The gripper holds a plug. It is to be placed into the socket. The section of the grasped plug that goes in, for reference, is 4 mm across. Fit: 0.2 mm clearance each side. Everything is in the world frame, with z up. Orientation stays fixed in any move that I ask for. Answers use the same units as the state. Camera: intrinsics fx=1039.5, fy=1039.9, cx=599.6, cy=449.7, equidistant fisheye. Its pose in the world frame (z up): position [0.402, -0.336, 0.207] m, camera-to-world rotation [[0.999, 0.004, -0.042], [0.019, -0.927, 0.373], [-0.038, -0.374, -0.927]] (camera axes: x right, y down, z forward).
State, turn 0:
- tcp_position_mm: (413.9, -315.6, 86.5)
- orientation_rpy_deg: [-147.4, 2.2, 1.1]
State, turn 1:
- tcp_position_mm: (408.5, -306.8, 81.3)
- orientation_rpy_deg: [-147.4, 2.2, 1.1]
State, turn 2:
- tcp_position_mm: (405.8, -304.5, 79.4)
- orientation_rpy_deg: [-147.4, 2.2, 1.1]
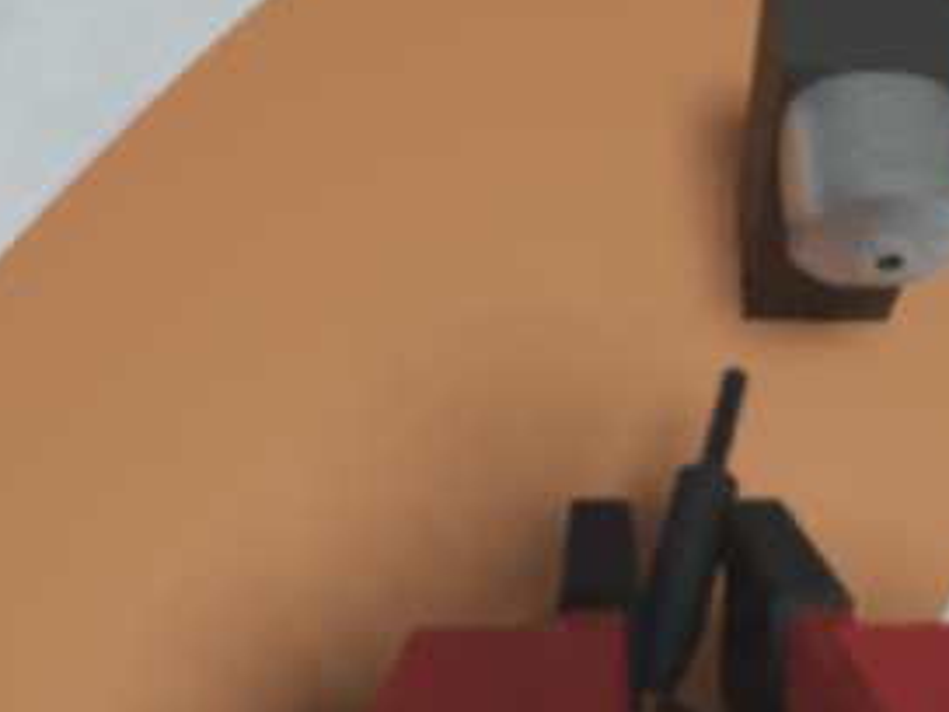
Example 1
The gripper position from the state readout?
(405.8, -304.5, 79.4)
